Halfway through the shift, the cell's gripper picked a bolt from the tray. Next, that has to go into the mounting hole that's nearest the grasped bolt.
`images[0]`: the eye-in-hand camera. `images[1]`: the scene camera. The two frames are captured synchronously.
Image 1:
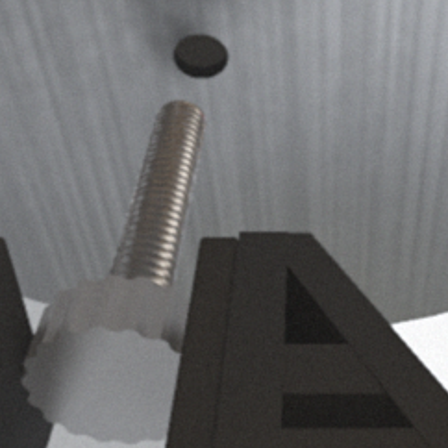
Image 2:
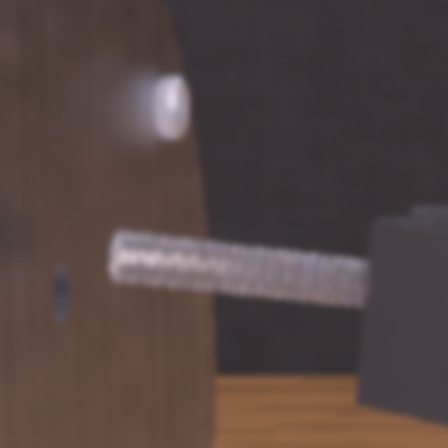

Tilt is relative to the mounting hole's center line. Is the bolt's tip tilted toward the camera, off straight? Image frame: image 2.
Yes.
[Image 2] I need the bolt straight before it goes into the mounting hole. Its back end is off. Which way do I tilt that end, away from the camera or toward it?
Toward the camera.
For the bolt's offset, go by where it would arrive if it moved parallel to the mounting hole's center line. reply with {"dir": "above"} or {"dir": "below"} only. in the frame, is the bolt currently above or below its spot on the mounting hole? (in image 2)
{"dir": "above"}
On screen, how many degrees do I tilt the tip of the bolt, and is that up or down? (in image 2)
6°, down
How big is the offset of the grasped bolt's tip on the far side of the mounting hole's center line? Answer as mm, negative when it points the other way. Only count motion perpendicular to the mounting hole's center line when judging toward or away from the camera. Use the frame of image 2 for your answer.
1.8
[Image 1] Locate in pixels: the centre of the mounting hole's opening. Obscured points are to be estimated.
[200, 57]
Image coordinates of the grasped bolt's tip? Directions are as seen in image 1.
[181, 119]
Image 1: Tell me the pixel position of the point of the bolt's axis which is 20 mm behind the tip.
[145, 265]
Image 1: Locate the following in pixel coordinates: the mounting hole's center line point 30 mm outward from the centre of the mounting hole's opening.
[188, 303]
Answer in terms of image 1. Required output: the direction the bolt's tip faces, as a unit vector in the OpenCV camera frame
[0.00, -0.56, 0.83]
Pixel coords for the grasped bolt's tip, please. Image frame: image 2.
[117, 256]
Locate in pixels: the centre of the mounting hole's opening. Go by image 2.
[61, 294]
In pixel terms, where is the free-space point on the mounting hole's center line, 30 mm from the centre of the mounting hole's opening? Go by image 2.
[352, 295]
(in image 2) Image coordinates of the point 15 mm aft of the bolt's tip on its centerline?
[264, 272]
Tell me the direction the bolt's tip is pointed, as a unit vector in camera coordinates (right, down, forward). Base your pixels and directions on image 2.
[-0.95, -0.11, 0.30]
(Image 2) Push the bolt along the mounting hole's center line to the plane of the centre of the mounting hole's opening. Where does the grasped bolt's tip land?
[67, 256]
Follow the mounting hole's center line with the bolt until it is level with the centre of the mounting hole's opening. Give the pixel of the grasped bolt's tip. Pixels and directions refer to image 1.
[184, 86]
